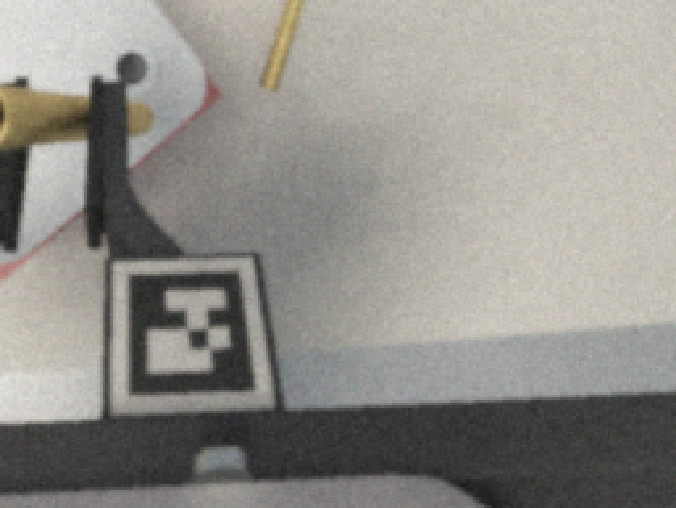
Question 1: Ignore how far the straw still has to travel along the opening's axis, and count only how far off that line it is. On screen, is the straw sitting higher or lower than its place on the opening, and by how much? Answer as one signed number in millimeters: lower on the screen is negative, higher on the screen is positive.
-12 mm

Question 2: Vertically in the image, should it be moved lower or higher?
Higher

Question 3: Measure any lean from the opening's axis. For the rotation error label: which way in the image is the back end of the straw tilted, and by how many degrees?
Left, 15°

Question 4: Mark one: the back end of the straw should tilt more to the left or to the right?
right

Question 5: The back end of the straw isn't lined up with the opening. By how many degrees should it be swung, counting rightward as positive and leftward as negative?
+15°
